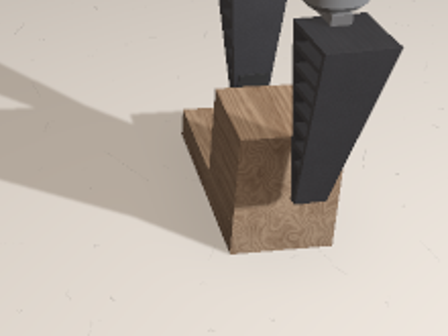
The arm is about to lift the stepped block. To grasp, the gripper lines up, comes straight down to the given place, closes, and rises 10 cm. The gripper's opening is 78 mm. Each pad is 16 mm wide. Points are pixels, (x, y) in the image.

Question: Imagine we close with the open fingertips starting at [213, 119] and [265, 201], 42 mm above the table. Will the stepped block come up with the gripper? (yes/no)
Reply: yes
